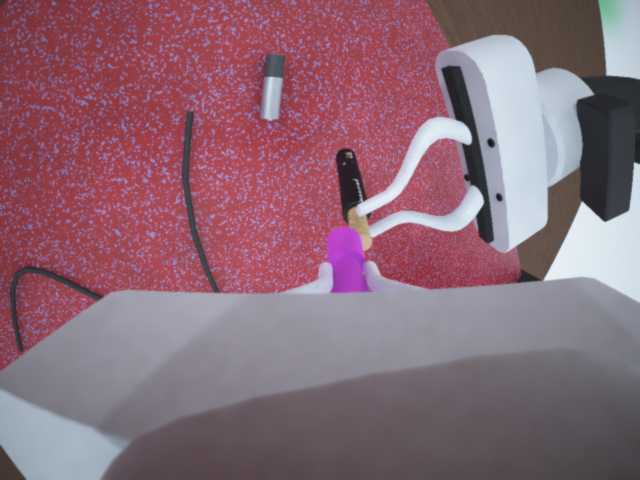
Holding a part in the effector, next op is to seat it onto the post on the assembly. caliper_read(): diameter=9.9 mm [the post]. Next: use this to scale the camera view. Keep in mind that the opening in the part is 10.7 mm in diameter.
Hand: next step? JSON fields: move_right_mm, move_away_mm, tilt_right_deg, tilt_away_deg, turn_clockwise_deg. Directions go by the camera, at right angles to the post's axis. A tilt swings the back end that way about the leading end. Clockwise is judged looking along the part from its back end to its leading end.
{"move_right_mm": 8.4, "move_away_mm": 2.9, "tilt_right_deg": -1, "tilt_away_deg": 1, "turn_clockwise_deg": 0}
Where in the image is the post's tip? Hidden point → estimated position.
(361, 243)
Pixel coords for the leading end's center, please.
(343, 241)
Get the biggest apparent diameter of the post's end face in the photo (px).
20
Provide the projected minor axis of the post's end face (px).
16
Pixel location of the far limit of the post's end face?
(362, 251)
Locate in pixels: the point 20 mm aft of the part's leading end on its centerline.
(347, 268)
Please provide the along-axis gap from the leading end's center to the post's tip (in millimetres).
0.3
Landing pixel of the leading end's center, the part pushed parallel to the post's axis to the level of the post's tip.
(343, 240)
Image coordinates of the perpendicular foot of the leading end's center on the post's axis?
(361, 243)
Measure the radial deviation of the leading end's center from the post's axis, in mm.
8.9
